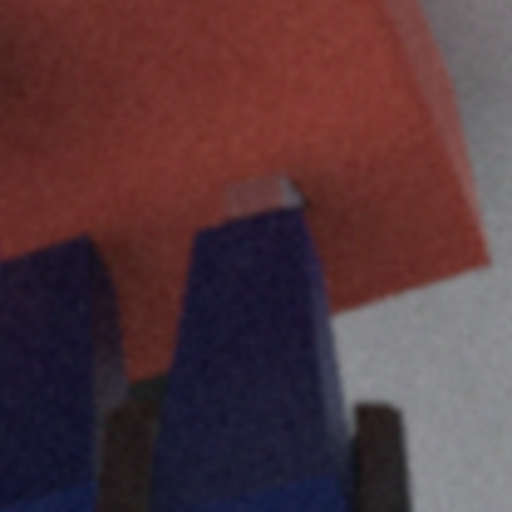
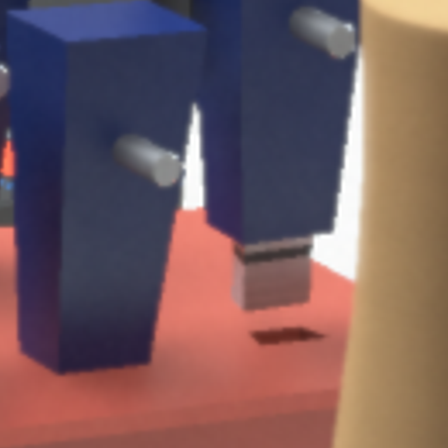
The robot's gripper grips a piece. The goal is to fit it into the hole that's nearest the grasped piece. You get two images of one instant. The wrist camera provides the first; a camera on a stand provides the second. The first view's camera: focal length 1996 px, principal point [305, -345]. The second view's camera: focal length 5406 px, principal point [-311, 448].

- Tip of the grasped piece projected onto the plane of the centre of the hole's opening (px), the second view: [265, 324]
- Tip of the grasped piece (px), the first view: [258, 192]
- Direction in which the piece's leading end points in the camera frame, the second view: [0.00, 0.94, 0.34]
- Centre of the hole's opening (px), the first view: [269, 205]
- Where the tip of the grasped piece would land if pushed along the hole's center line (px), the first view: [257, 177]
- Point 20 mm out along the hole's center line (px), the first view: [281, 352]
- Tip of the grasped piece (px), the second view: [267, 302]
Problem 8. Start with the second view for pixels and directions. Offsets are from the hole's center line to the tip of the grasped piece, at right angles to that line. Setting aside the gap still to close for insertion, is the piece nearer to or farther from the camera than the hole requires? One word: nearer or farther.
farther
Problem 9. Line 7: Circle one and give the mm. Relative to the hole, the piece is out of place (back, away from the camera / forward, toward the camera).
Back, away from the camera, 3 mm
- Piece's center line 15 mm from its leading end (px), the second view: [272, 157]
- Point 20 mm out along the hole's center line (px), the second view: [300, 140]
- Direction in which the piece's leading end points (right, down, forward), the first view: [-0.02, -0.43, 0.90]
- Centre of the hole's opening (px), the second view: [284, 335]
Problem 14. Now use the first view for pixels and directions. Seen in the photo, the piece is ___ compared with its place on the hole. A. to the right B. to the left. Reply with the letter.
B
